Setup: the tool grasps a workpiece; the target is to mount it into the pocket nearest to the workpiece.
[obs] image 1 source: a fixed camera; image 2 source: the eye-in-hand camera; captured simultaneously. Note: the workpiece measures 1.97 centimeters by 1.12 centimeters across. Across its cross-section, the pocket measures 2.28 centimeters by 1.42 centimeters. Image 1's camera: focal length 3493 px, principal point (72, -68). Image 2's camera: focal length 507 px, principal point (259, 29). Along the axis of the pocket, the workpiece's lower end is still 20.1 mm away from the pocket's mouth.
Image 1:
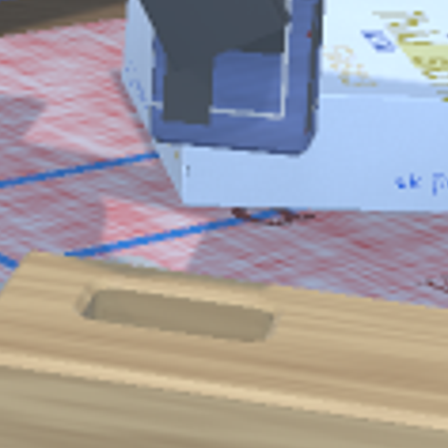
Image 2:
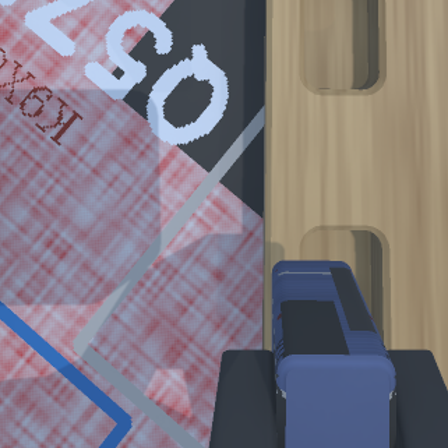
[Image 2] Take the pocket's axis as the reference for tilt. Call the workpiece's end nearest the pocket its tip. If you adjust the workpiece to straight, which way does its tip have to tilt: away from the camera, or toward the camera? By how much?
Away from the camera, 2 degrees
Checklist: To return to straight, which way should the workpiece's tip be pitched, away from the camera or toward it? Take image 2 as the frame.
The tip should be pitched 2° away from the camera.
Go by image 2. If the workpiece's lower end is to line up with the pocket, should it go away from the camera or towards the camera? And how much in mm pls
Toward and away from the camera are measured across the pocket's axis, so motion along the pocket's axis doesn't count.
Away, 6.3 mm
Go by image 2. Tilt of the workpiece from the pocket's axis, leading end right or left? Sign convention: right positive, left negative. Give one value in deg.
2
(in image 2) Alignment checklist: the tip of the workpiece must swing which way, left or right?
left
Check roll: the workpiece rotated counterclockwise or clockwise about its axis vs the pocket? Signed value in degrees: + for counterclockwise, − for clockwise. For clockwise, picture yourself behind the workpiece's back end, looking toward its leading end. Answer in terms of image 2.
0
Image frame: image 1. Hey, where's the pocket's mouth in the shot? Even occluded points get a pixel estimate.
(178, 308)
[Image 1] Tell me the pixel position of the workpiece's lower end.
(233, 139)
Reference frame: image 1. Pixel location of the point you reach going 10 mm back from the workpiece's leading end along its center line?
(237, 61)
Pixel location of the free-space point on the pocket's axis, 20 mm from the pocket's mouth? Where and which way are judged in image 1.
(192, 156)
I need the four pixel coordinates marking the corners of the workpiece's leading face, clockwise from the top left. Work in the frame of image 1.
(167, 122), (310, 135), (300, 156), (154, 142)
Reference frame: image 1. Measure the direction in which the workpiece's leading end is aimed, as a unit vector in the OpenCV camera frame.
[-0.04, 0.97, 0.22]
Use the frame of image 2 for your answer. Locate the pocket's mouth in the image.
(344, 297)
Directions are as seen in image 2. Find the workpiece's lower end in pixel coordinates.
(311, 330)
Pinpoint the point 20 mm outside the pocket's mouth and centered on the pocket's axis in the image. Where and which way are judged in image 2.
(371, 358)
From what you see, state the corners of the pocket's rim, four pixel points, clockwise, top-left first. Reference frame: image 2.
(305, 231), (383, 231), (385, 365), (305, 365)
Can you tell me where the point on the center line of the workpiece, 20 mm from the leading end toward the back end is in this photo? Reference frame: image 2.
(330, 435)
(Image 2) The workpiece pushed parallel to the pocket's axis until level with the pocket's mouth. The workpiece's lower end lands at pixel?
(297, 276)
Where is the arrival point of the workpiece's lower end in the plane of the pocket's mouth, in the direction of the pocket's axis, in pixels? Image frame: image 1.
(219, 290)
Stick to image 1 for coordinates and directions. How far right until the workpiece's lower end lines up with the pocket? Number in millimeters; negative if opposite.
-4.8
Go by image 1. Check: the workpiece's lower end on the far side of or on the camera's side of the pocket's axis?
Far side
